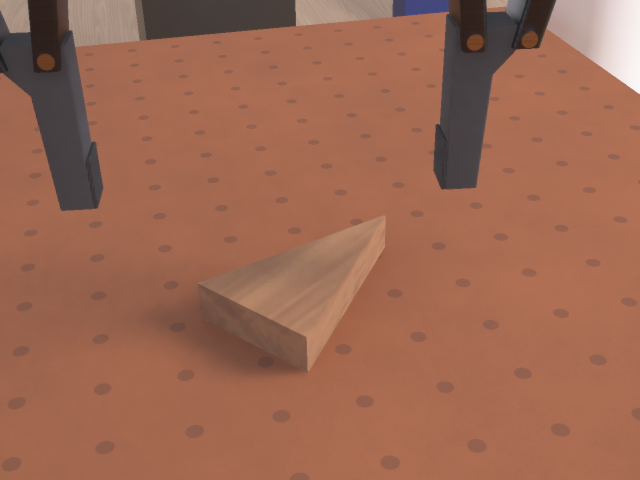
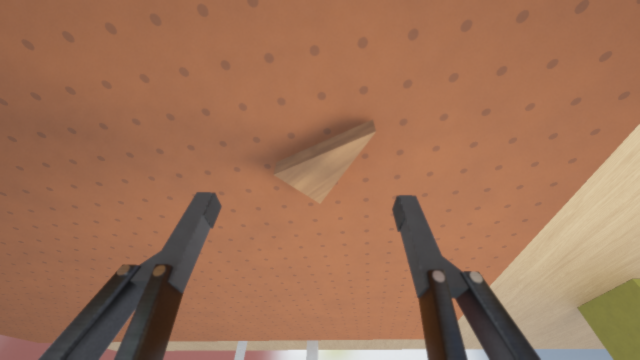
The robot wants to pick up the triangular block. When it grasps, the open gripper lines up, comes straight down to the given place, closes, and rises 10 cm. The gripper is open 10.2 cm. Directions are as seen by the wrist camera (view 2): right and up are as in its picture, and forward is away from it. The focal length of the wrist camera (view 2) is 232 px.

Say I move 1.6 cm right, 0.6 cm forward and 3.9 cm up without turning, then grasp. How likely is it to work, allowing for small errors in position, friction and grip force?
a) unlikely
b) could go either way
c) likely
c

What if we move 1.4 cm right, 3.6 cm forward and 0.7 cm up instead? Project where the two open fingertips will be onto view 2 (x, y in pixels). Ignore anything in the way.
[258, 186] and [396, 188]

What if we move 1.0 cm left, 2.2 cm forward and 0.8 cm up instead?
[217, 185] and [368, 187]

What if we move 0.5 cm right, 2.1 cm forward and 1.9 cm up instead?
[240, 169] and [392, 171]
